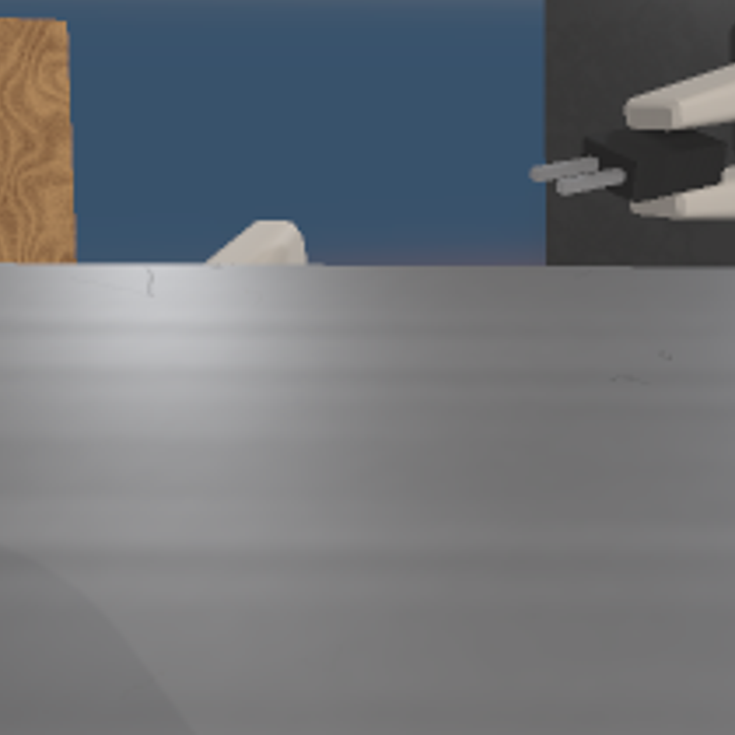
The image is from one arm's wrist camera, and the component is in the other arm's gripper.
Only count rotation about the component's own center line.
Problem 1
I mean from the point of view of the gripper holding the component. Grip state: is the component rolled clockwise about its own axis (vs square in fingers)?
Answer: No
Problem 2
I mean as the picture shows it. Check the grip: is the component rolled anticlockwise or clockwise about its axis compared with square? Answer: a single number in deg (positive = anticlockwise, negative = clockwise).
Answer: -15
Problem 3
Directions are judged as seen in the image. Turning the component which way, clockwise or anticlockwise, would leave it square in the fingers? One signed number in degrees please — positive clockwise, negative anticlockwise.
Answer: -15
